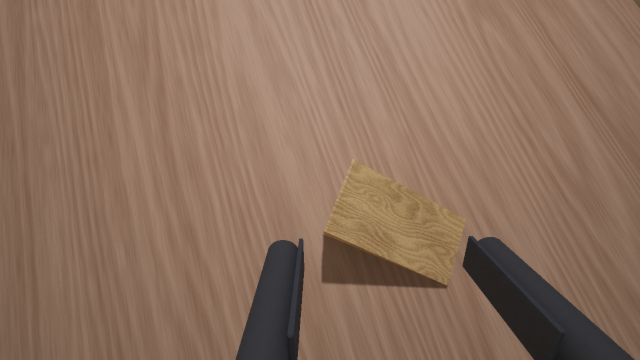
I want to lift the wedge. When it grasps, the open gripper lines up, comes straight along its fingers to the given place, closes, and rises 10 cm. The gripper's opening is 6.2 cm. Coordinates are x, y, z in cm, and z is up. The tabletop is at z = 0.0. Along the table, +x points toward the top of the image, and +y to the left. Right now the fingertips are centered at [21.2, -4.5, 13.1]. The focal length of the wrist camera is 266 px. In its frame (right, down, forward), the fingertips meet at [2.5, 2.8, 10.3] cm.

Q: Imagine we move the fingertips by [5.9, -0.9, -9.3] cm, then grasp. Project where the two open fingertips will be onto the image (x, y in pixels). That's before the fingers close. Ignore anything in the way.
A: [324, 171] and [403, 170]

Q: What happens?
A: It slips out of the fingers as they lift.

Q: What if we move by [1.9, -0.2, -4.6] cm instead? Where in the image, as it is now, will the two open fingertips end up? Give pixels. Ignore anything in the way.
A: [313, 216] and [421, 214]

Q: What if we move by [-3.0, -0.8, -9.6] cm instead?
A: [323, 293] and [410, 292]
